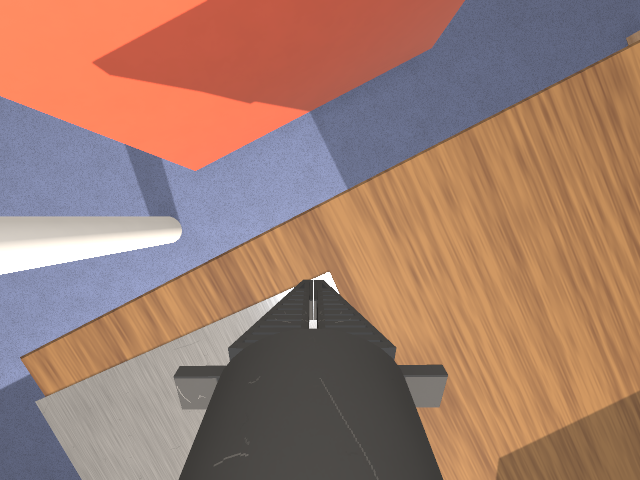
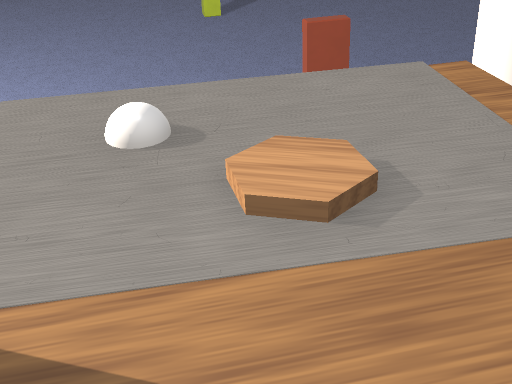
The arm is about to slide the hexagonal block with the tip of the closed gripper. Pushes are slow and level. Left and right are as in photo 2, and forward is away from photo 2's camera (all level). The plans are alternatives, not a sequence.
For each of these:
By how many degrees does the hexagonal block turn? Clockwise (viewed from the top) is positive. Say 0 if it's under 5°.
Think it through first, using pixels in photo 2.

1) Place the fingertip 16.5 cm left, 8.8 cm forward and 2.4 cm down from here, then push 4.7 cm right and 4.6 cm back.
Center of mass: (299, 174)
Path: (296, 133) to (382, 163)
Looking along the push, its line passes 4.0 cm left of the center of mass.
Pushing on the left turns it clockwise.
Answer: 25

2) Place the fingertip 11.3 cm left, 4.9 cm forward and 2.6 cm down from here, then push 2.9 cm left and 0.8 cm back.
Center of mass: (299, 174)
Path: (388, 161) to (340, 169)
The line of the push goes through the center of mass.
That leaves almost no lever to turn it.
Answer: 0
